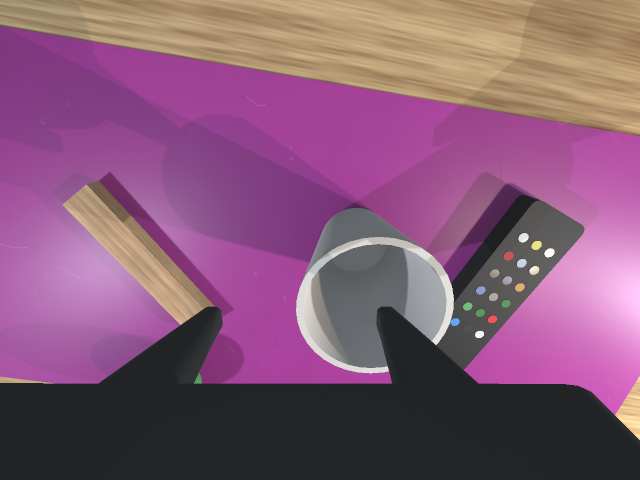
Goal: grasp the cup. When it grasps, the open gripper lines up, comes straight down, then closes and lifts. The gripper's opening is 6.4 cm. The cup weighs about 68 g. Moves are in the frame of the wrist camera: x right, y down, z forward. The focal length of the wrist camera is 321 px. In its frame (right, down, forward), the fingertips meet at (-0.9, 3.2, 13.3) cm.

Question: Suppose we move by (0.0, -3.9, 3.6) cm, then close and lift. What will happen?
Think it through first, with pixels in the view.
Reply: Open fingertips: (242, 227) and (364, 227)
Their height above the table: 7.3 cm
Way in: a finger hits the cup at (370, 245).
Answer: A finger hits the cup on the way in.

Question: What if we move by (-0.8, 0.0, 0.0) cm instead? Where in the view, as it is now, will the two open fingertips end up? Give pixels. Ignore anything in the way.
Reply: (203, 317) and (358, 316)

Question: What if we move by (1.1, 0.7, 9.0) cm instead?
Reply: (277, 295) and (369, 295)
